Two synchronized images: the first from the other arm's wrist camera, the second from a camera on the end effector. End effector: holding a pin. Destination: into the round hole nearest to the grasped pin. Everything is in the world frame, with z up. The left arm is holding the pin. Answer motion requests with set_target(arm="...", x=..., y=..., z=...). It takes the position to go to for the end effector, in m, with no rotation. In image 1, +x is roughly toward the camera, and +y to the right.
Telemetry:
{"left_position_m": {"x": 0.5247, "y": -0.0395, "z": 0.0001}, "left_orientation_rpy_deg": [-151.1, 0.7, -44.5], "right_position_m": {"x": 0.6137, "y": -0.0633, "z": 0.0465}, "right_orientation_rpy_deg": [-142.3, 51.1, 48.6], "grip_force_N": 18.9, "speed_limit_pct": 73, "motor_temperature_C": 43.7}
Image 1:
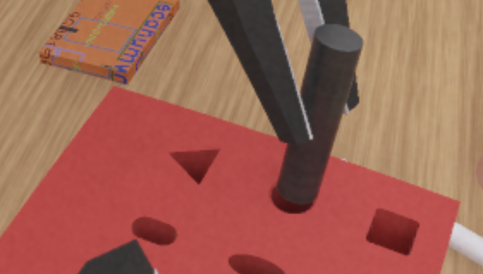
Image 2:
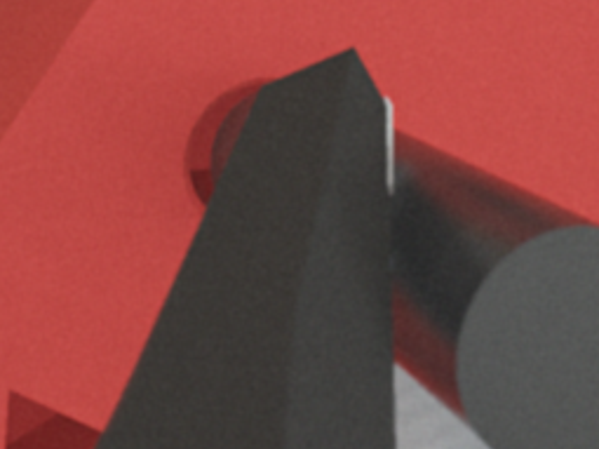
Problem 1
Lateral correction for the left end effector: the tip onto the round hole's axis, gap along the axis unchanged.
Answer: set_target(arm="left", x=0.5245, y=-0.0404, z=0.0001)

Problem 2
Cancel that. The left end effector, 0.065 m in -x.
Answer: set_target(arm="left", x=0.4597, y=-0.0395, z=0.0001)

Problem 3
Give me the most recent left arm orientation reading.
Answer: [-151.1, 0.7, -44.5]
